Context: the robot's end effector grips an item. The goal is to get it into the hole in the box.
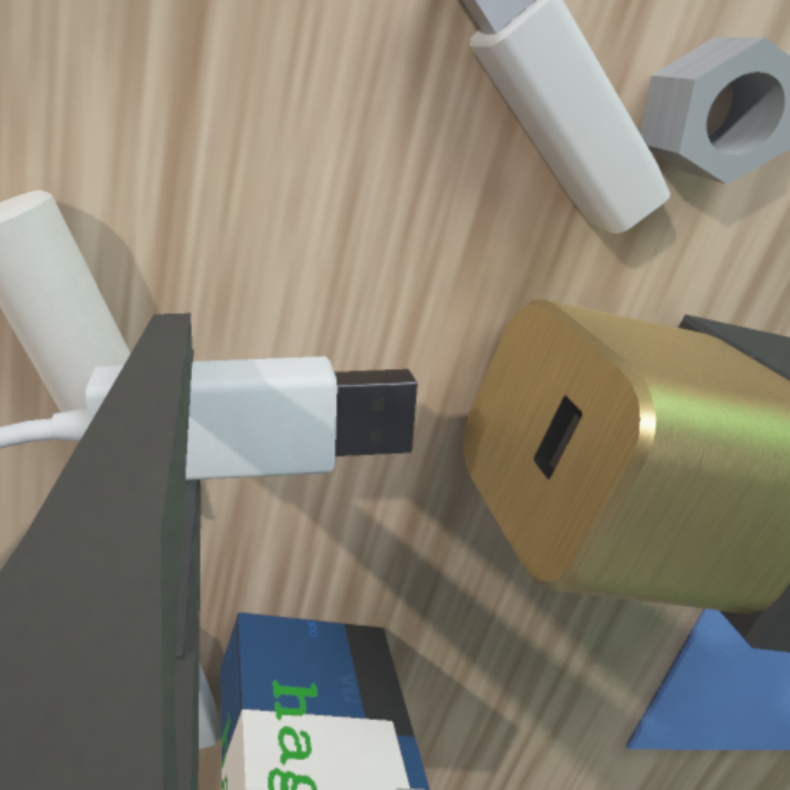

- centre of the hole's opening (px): (556, 437)
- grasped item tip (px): (411, 410)
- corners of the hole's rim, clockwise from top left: (564, 393), (583, 413), (548, 481), (532, 459)
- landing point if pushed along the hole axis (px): (553, 435)
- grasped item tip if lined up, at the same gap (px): (413, 412)
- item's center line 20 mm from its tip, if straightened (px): (282, 388)

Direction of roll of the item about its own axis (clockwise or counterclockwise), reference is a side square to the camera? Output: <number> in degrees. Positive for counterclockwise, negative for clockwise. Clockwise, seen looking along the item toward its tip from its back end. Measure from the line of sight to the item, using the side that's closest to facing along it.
-32

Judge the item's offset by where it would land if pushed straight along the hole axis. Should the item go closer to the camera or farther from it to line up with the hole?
Closer

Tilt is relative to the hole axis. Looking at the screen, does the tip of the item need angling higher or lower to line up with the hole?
Lower

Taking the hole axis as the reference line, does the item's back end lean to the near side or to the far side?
far side

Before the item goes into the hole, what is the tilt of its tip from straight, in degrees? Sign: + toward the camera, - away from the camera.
+9°

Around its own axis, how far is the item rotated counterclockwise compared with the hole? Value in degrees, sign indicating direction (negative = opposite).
2
